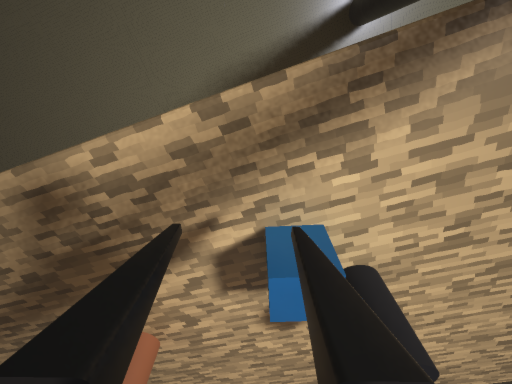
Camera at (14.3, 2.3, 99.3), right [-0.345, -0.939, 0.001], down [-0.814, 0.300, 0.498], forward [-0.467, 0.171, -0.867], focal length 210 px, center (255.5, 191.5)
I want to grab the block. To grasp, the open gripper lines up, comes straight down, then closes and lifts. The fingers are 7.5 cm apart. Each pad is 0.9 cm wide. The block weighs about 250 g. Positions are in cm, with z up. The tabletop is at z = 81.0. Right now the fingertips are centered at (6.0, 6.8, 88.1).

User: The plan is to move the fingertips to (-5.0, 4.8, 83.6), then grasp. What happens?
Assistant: It's held firmly, and lifts cleanly.
